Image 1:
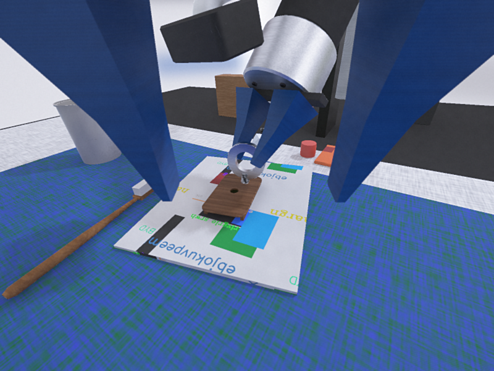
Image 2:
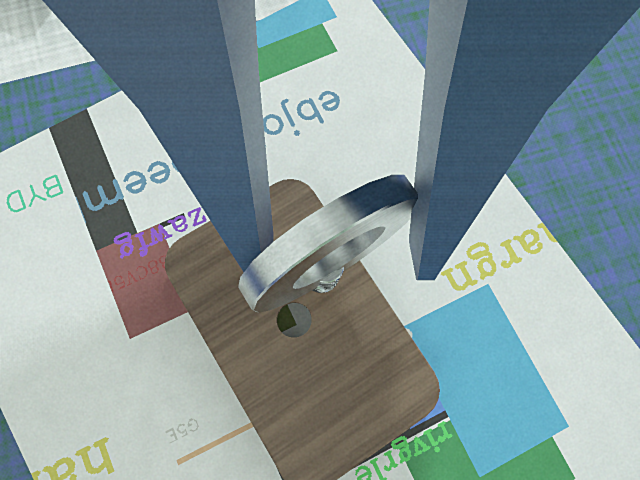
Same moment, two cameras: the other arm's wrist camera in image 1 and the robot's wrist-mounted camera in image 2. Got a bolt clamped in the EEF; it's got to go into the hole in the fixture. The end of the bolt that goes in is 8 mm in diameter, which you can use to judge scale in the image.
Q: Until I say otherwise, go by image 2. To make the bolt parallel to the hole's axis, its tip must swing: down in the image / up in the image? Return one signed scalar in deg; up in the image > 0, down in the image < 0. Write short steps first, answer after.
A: Tip at (321, 276)
30 mm back along its center line: (337, 234)
If it were straight, that would be at (324, 245)
The difference has a component of 10.8 px up in the image
At about 5.84 px/mm, that's 10.8 / 5.84 = 1.8 mm
Its upper end leans asin(1.8 / 30) = 3° that way, so its tip points down in the image
=> 3
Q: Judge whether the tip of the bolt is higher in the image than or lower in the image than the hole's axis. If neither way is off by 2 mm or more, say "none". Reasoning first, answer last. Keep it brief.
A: Tip at (321, 276), hole at (294, 319)
Gap along the axis ≈ 9.2 mm
Pushed straight in, it lands at (320, 283)
Its miss has a component of 36.7 px up in the image
Scale that way ≈ 4.09 px/mm
Offset = 36.7 / 4.09 = 9.0 mm
=> Higher
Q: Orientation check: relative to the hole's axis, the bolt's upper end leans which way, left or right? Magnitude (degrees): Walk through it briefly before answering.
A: Tip at (321, 276)
30 mm back along its center line: (337, 234)
If it were straight, that would be at (324, 245)
The difference has a component of 13.3 px right
At about 6.03 px/mm, that's 13.3 / 6.03 = 2.2 mm
Its upper end leans asin(2.2 / 30) = 4° that way, so its tip points left
=> 4° right
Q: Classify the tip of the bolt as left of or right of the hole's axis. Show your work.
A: Tip at (321, 276), hole at (294, 319)
Gap along the axis ≈ 9.2 mm
Pushed straight in, it lands at (320, 283)
Its miss has a component of 25.8 px right
Scale that way ≈ 4.1 px/mm
Offset = 25.8 / 4.1 = 6.3 mm
=> Right
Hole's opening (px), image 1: (234, 190)
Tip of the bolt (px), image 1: (244, 181)
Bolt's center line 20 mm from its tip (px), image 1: (246, 163)
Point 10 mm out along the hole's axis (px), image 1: (233, 182)
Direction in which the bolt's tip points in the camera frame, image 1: [-0.06, 0.83, 0.55]
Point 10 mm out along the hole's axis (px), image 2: (292, 315)
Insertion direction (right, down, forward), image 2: [-0.03, 0.24, 0.97]
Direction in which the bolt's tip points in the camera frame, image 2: [-0.11, 0.30, 0.95]
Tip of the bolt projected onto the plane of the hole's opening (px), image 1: (245, 189)
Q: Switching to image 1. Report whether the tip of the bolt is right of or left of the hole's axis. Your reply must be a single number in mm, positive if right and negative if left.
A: 10.9
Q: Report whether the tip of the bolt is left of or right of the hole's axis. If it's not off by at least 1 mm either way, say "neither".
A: Right
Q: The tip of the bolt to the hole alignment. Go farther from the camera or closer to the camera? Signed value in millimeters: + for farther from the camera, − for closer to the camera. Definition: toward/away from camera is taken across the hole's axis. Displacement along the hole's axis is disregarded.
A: -0.3
